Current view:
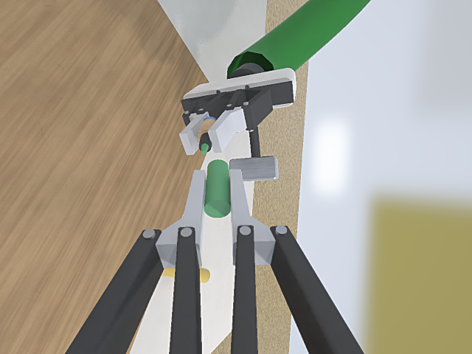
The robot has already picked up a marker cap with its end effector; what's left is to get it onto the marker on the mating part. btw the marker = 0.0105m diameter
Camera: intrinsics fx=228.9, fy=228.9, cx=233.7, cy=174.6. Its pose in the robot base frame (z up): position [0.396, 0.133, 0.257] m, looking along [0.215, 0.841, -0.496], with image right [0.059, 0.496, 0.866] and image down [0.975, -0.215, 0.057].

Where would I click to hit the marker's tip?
(203, 152)
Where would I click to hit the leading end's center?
(218, 168)
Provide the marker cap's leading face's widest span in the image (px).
22 px
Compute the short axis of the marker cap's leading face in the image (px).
17 px
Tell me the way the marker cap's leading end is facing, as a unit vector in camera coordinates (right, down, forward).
[-0.04, -0.63, 0.77]
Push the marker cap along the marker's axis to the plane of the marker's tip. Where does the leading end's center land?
(219, 154)
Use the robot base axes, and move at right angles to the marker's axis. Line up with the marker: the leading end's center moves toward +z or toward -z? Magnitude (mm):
-z, 10 mm
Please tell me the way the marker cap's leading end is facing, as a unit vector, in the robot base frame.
[-0.45, 0.76, -0.46]
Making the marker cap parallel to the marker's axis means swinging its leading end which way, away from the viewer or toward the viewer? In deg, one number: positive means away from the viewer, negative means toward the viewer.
+6
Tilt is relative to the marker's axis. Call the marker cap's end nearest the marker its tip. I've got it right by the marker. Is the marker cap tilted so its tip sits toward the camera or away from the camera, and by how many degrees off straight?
Tip toward the camera, 6°
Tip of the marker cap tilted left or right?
Left
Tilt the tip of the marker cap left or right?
Right
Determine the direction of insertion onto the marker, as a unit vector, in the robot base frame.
[-0.34, 0.83, -0.45]
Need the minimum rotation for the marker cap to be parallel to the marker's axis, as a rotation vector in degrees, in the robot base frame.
[2, -3, -7]
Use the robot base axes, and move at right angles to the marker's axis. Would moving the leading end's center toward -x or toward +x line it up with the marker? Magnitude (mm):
-x, 2 mm
